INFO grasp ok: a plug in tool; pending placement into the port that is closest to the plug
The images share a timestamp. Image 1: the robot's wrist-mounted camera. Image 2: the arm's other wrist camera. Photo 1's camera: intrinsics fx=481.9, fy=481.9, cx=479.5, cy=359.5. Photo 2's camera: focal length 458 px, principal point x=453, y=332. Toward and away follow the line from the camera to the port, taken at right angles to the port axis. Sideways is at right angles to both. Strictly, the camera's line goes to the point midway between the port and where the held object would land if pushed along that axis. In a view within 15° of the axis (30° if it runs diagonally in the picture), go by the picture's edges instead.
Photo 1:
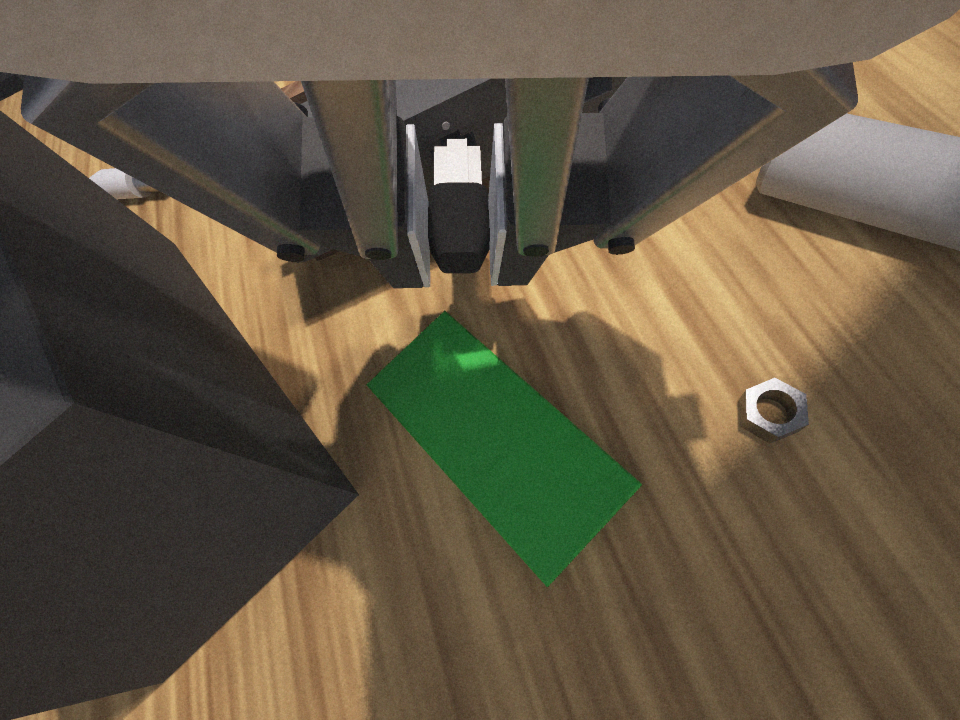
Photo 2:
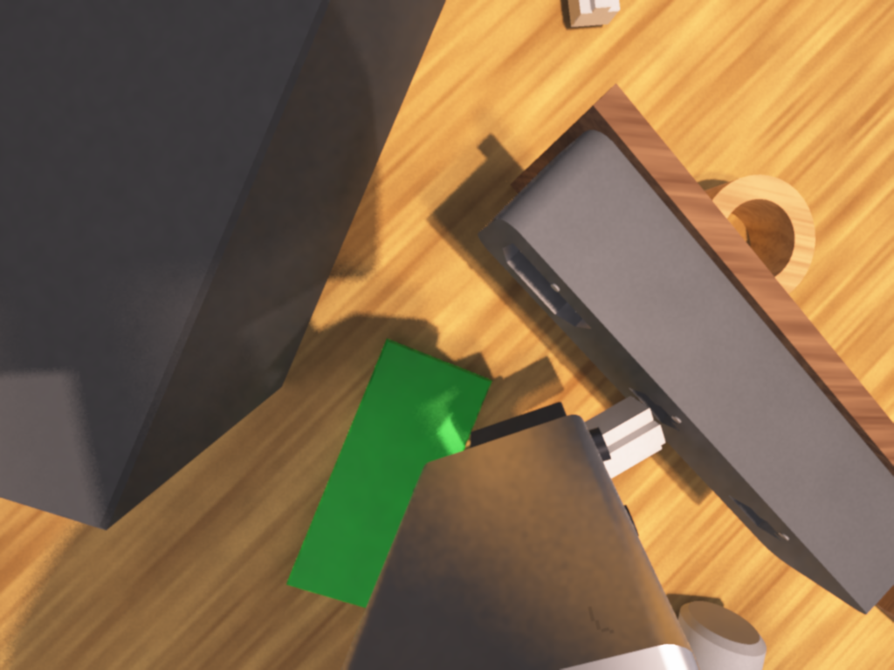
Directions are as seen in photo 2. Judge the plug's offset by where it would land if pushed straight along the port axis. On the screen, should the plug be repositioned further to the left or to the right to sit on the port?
It should be repositioned further to the left.

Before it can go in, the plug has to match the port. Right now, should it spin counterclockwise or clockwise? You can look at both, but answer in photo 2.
counterclockwise

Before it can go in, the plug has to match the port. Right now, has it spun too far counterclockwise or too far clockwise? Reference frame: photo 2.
clockwise

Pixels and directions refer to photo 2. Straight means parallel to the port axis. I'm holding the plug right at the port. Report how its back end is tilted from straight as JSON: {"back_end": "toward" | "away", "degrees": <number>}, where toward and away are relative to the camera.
{"back_end": "toward", "degrees": 11}

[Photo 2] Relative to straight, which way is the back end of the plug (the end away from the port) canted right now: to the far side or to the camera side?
Camera side

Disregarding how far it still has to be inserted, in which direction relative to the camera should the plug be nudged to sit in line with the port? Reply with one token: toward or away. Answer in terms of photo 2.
away

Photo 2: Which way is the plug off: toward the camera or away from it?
Toward the camera, 1.4 mm.

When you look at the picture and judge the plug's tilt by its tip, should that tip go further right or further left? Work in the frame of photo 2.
The tip should go further left.
